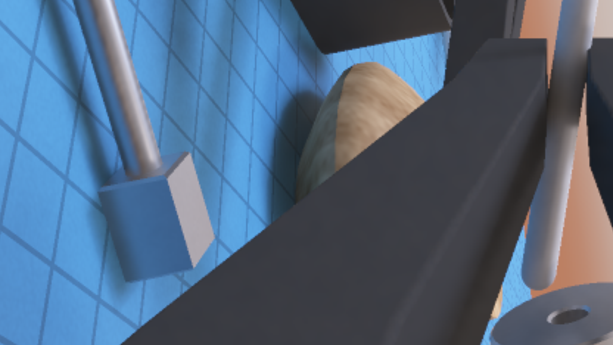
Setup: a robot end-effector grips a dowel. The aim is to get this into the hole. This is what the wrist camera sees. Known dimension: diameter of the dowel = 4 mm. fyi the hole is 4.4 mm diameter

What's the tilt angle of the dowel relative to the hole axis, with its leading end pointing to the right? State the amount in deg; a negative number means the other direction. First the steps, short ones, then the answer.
Leading end at (535, 288)
30 mm back along its center line: (575, 32)
If it were straight, that would be at (483, 34)
The difference has a component of 90.0 px to the right
At about 8.91 px/mm, that's 90.0 / 8.91 = 10.1 mm
Its back end leans asin(10.1 / 30) = 20° that way, so its leading end points to the left
So: -20
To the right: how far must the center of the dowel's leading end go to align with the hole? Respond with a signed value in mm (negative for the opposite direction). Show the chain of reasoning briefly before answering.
Leading end at (535, 288), hole at (569, 314)
Gap along the axis ≈ 3.1 mm
Pushed straight in, it lands at (541, 314)
Its miss has a component of 27.5 px to the left
Scale that way ≈ 8.86 px/mm
Offset = 27.5 / 8.86 = 3.1 mm
So: 3.1
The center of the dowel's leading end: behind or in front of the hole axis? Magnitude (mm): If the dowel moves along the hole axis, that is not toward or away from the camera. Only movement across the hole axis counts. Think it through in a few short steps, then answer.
Leading end at (535, 288), hole at (569, 314)
Gap along the axis ≈ 3.1 mm
Pushed straight in, it lands at (541, 314)
Its miss has a component of 6.6 px away from the viewer
Scale that way ≈ 3.22 px/mm
Offset = 6.6 / 3.22 = 2.0 mm
So: behind, 2.0 mm
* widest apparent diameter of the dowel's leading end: 16 px
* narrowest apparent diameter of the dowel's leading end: 6 px
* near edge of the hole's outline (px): (570, 321)
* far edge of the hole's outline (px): (567, 307)
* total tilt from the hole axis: 20 degrees
